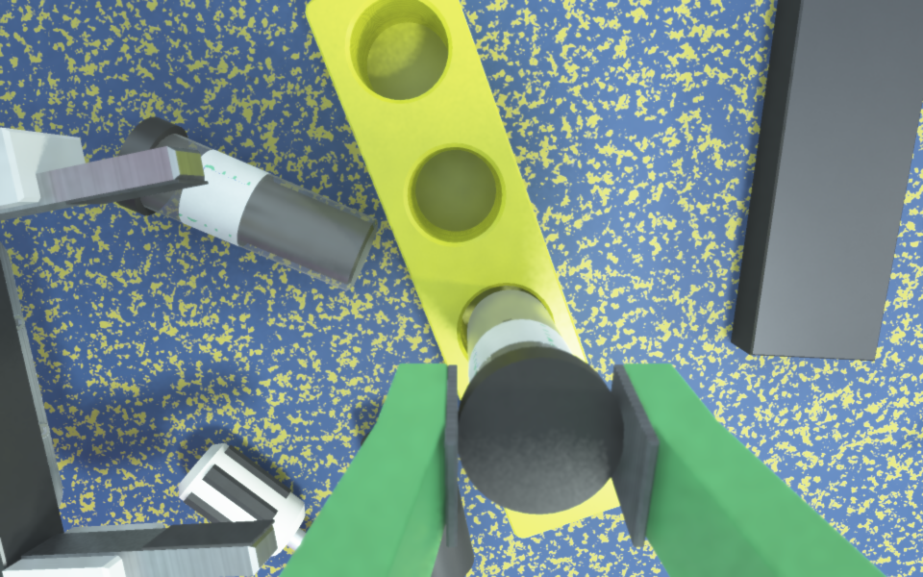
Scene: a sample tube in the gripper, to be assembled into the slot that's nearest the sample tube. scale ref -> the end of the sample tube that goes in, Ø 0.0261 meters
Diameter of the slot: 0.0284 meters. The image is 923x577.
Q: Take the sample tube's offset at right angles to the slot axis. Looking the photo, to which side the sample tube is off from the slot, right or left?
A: Right
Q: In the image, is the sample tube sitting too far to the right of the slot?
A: Yes
